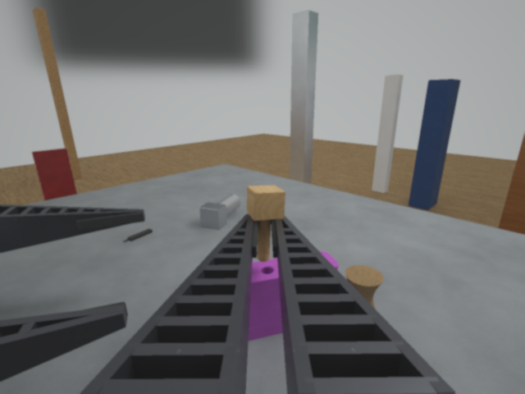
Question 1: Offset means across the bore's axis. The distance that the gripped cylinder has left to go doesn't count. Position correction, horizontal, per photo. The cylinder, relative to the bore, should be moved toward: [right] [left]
Right
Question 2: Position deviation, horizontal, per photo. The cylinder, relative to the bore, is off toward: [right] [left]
Left
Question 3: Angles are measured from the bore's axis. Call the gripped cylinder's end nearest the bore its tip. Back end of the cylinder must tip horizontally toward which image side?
Left
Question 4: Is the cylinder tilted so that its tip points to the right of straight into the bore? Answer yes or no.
no
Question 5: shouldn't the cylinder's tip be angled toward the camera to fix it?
no
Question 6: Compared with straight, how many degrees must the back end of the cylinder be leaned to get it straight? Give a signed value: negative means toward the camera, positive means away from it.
-5°
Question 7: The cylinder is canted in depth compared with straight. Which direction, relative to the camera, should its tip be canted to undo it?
Away from the camera
